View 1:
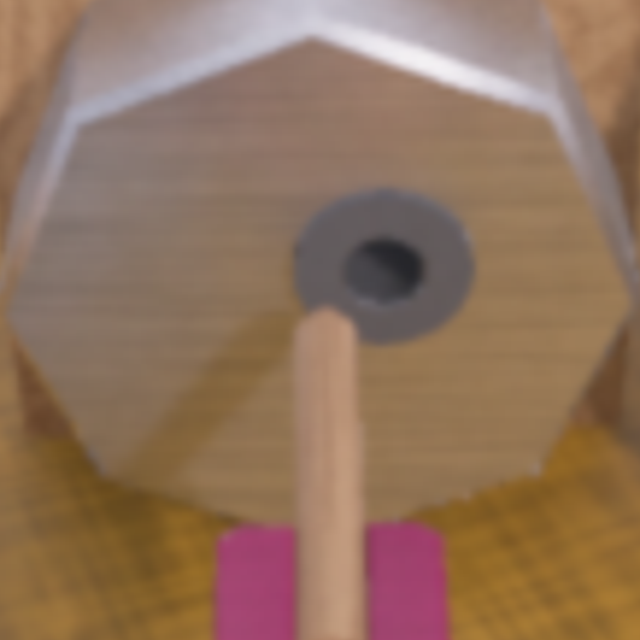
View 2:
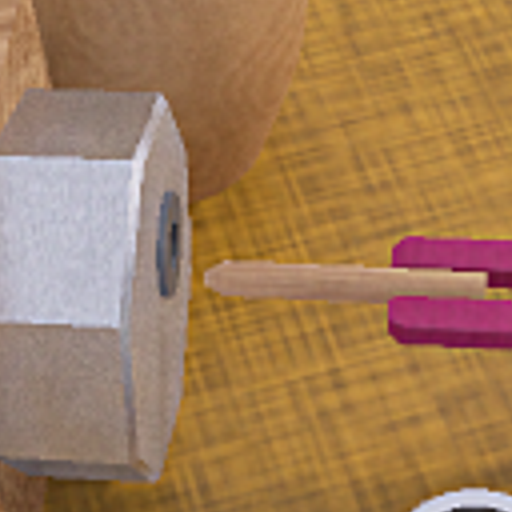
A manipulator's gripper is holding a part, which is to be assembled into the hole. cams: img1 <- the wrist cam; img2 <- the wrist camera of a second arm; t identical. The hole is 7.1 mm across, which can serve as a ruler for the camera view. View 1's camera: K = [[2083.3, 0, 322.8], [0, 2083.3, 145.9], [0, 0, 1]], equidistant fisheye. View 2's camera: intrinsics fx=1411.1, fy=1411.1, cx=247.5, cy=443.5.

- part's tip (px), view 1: (325, 315)
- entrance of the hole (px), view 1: (383, 273)
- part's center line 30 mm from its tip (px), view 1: (330, 558)
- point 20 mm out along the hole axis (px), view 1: (392, 420)
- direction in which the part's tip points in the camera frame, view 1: [-0.01, -0.53, 0.85]
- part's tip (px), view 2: (203, 277)
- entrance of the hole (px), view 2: (173, 244)
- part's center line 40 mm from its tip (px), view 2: (479, 290)
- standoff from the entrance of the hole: 5.0 mm
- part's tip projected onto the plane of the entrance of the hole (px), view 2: (170, 275)
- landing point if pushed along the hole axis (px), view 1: (324, 281)
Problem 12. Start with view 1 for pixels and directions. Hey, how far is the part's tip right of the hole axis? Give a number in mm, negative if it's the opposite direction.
-5.2
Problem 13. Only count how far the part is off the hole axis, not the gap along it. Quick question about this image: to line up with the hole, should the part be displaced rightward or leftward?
It should be displaced rightward.
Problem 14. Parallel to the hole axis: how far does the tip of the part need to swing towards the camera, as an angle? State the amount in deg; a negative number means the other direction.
0
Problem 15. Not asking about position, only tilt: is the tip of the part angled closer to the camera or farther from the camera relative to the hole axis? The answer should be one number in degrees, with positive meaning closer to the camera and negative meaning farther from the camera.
0
